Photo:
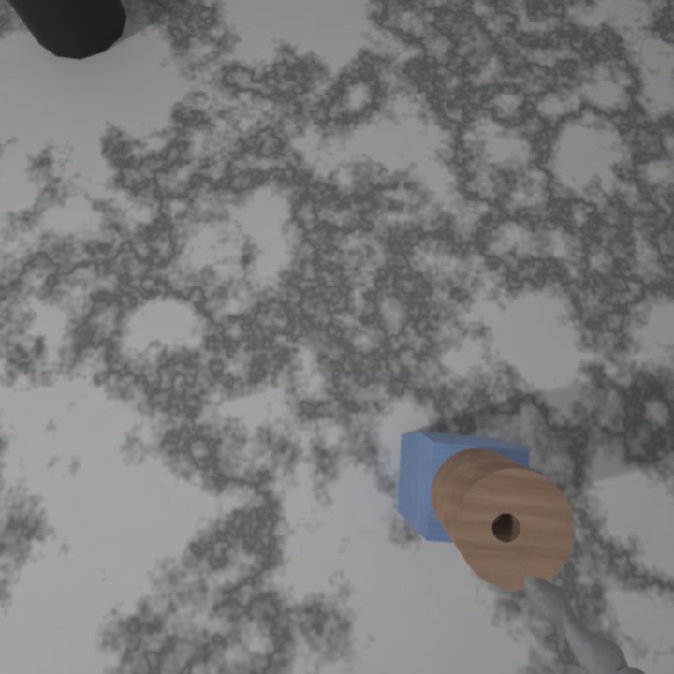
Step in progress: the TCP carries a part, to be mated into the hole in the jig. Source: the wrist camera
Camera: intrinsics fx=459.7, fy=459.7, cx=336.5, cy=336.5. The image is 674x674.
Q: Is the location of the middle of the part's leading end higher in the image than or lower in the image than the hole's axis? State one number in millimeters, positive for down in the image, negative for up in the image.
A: 9.0

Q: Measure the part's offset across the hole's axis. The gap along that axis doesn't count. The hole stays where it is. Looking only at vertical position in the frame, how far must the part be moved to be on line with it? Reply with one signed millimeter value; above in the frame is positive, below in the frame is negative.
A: +9.0 mm

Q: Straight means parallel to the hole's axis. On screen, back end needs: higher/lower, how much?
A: Higher, 3°

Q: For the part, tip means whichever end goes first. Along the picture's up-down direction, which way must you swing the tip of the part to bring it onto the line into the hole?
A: Downward
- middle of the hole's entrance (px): (506,527)
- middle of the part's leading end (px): (539,585)
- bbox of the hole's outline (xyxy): [492, 513, 520, 542]
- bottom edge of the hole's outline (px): (506,542)
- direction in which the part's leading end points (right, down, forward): [-0.01, 0.02, 1.00]
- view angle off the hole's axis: 26°
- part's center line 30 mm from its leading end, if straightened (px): (595,646)
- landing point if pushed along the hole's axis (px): (510,554)
